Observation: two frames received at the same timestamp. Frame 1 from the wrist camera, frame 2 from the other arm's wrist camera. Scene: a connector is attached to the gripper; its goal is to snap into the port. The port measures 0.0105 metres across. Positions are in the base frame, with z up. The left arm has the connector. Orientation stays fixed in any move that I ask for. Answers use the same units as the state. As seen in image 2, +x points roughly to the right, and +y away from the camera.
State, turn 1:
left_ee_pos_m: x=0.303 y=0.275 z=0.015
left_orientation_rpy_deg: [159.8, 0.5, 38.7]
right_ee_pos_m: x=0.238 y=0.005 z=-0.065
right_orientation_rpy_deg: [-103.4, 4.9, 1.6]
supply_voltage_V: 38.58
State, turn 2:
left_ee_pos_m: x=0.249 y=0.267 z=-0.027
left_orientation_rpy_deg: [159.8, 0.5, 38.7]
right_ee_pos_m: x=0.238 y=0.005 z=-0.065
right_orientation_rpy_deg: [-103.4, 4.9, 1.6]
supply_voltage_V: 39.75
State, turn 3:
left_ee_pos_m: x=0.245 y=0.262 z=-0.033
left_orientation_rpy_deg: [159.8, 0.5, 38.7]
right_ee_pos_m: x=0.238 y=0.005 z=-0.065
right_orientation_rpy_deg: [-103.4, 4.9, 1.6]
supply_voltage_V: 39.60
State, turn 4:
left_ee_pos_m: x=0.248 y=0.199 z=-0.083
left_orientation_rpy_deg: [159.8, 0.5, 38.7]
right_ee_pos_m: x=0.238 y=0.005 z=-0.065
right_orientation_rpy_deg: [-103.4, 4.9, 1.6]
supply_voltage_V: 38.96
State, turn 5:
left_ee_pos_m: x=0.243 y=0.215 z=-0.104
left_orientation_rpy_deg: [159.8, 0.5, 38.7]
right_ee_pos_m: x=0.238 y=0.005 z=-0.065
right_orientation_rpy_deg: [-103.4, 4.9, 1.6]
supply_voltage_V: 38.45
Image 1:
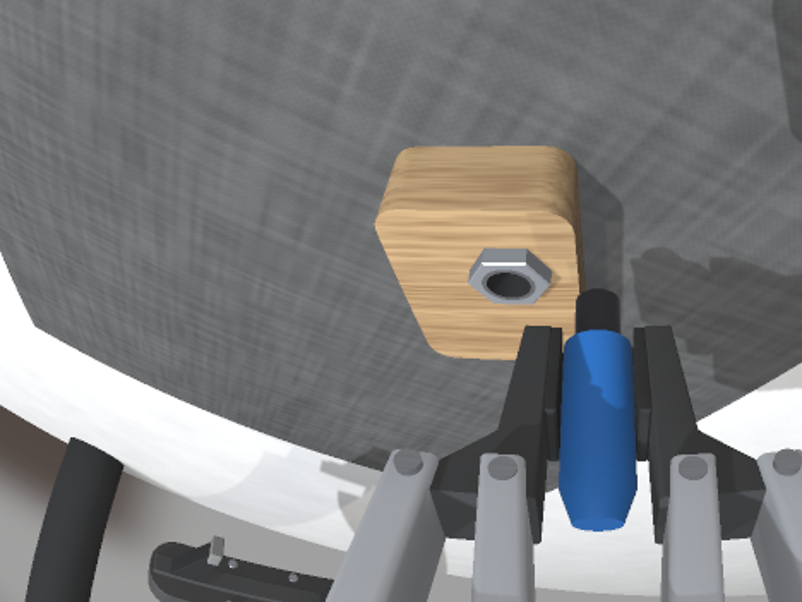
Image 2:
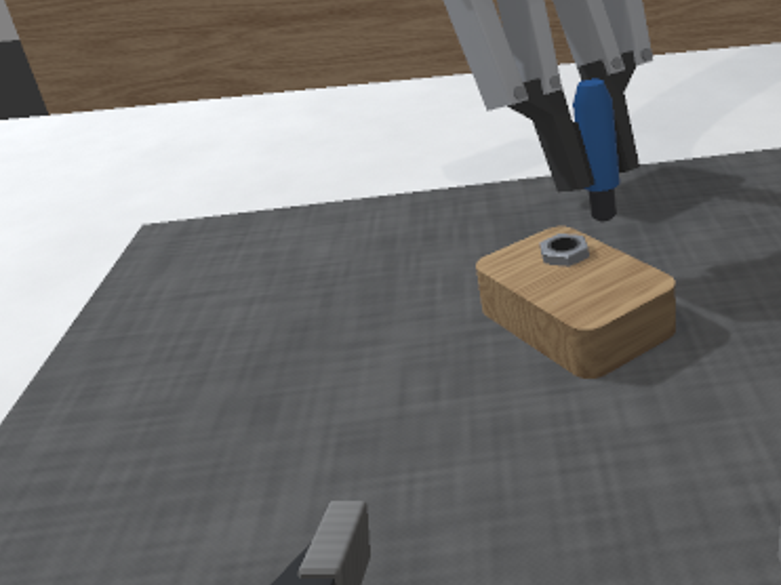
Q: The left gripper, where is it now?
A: x=0.243 y=0.215 z=-0.104
